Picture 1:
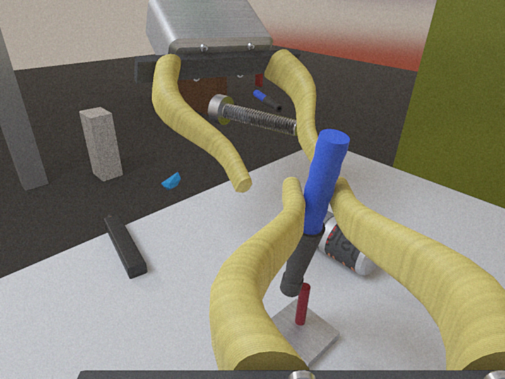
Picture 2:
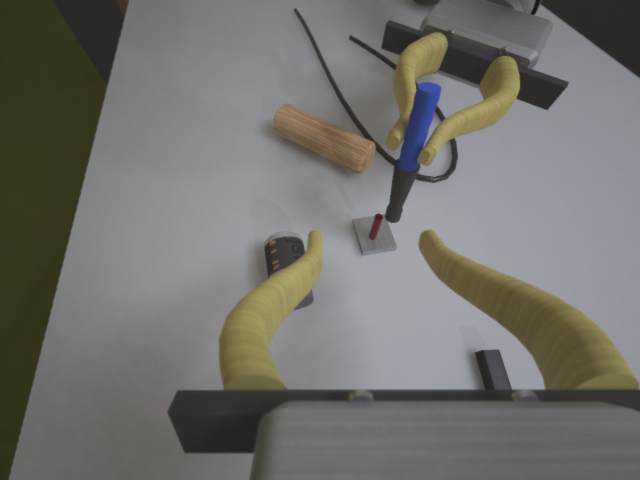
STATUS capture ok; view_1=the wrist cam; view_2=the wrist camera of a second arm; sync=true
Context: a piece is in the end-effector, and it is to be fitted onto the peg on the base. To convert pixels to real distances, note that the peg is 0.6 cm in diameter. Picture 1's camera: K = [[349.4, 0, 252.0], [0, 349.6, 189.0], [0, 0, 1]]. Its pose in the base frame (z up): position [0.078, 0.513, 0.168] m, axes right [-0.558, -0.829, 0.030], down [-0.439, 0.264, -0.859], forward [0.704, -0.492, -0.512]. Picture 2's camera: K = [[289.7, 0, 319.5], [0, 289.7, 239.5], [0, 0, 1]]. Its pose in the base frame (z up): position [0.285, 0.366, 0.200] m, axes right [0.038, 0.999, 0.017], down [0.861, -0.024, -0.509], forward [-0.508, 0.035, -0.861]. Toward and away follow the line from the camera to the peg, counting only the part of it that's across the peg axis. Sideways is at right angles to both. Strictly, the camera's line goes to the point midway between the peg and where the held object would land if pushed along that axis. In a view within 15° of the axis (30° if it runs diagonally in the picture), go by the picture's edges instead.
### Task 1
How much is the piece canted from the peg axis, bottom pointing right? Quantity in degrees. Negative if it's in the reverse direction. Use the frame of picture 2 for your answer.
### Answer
4
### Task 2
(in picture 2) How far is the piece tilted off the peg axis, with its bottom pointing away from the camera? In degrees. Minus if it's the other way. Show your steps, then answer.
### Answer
If it were straight, the piece would be seen about 38° from end-on
It's seen about 45° from end-on
Its back end leans 45 - 38 = 7° farther from the camera, so its bottom points closer to the camera
Answer: -7
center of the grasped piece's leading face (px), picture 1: [289, 288]
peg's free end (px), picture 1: [305, 286]
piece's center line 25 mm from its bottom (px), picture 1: [299, 255]
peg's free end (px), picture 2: [379, 217]
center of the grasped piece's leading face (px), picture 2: [392, 217]
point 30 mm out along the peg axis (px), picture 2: [388, 188]
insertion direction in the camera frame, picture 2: [-0.02, 0.51, 0.86]
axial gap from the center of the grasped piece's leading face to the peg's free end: 1.6 mm
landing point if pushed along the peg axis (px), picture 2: [391, 218]
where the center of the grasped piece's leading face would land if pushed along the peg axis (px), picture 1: [289, 291]
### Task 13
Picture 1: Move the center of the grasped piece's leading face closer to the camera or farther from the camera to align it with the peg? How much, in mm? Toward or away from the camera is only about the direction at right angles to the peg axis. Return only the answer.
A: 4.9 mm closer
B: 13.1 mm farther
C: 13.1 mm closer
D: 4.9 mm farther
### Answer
D
